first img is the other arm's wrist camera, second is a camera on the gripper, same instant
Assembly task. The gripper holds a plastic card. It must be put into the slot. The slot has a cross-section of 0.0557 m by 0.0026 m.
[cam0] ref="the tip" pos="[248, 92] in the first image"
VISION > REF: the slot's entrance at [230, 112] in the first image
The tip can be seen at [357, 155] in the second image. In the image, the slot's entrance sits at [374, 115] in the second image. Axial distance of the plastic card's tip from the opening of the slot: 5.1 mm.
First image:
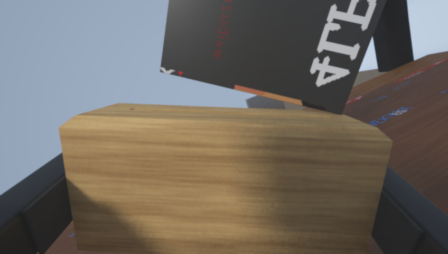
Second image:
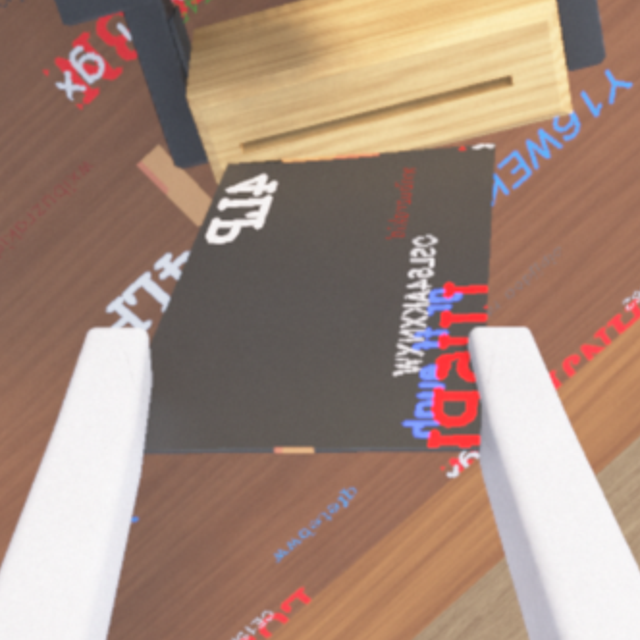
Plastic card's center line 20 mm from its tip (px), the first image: [267, 19]
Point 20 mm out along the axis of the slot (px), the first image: [234, 35]
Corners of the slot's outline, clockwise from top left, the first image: [128, 109], [132, 108], [330, 115], [335, 117]
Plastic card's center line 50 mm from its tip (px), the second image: [321, 301]
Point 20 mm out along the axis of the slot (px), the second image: [383, 165]
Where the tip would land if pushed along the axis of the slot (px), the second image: [356, 142]
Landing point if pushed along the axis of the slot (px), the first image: [247, 110]
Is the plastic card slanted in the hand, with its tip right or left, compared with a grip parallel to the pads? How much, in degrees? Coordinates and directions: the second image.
Right, 10.4°
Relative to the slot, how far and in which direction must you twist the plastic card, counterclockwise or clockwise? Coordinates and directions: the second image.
Twist it 5.3° counterclockwise.
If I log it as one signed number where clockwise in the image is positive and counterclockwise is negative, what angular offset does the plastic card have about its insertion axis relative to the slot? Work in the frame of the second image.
5.3°
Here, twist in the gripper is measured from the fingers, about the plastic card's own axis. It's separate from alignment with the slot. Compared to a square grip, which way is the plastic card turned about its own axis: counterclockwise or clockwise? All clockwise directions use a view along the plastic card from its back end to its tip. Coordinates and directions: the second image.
Counterclockwise
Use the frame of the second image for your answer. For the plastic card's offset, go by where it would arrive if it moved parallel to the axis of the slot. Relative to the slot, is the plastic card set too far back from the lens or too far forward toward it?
Too far back from the lens, 5.5 mm.
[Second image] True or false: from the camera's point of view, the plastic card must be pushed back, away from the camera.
False
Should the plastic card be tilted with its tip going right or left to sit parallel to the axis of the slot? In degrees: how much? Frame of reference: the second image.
Left, 10.7°
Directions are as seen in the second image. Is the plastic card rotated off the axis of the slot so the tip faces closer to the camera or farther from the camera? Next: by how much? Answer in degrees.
Farther, 2.2°
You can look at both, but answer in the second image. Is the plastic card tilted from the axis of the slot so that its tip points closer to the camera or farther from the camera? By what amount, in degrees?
Farther, 2.2°
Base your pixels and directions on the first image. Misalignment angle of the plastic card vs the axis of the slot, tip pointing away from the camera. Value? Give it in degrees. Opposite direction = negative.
2.7
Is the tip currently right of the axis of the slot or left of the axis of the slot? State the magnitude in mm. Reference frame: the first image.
Right, 4.7 mm
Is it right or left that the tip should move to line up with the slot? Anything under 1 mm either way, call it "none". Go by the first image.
Left
